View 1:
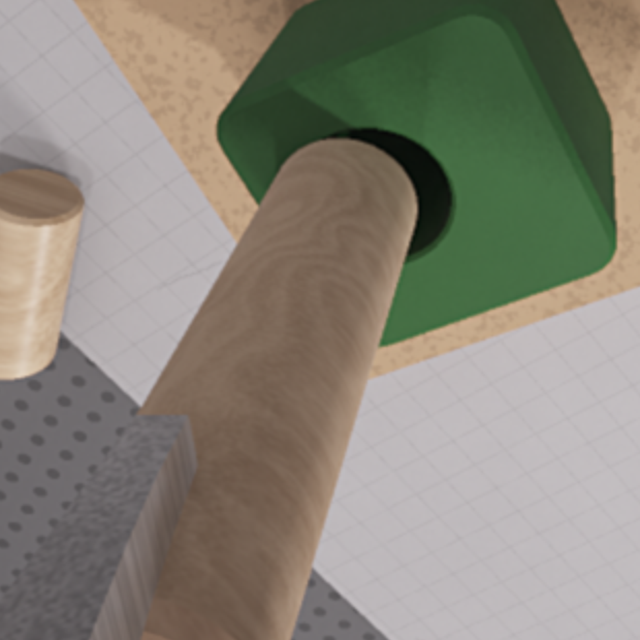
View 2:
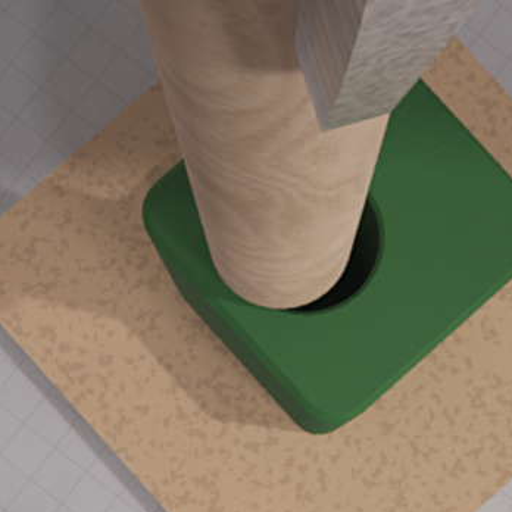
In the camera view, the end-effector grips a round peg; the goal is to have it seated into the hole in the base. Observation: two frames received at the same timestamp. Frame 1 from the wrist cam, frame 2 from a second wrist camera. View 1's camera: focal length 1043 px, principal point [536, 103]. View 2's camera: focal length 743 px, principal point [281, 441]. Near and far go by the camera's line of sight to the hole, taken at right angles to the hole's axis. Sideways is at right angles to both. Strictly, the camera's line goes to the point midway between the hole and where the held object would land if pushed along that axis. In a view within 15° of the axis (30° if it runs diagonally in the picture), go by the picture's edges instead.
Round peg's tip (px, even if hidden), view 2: [280, 242]
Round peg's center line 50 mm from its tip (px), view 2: [280, 101]
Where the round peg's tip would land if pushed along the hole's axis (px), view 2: [280, 243]
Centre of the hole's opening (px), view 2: [305, 236]
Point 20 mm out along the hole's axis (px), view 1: [352, 260]
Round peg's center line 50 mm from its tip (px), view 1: [271, 372]

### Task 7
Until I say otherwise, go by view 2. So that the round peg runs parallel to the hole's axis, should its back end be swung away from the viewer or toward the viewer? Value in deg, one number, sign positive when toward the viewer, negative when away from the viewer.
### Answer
2

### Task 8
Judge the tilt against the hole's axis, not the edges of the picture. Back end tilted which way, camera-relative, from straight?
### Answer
Away from the camera.

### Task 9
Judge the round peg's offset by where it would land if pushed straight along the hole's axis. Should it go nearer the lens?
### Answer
No

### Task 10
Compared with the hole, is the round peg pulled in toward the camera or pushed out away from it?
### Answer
Pulled in
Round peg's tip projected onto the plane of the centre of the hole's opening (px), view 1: [348, 197]
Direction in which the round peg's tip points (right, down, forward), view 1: [0.04, -0.40, 0.92]
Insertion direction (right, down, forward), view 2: [-0.01, 0.04, 1.00]
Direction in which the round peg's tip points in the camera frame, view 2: [0.00, 0.07, 1.00]
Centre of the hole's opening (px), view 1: [375, 198]
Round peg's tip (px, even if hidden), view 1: [347, 198]

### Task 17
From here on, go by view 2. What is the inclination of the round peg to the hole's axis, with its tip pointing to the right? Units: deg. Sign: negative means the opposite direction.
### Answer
1

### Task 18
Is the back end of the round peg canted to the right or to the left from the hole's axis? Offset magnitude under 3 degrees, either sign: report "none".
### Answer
none
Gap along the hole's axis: 0.5 mm
